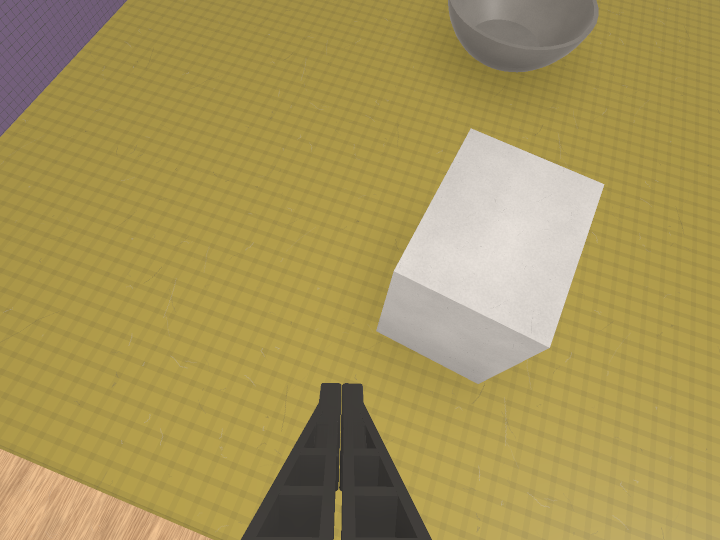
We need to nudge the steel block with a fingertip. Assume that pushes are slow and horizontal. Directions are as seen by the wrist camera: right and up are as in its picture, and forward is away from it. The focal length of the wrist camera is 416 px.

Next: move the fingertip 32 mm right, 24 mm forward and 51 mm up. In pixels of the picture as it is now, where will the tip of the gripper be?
(412, 271)

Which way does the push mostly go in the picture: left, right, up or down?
up

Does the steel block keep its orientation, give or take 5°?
No

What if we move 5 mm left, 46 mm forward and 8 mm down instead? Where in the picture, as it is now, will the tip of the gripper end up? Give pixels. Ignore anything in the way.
(335, 386)

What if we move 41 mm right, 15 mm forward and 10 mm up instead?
(435, 365)
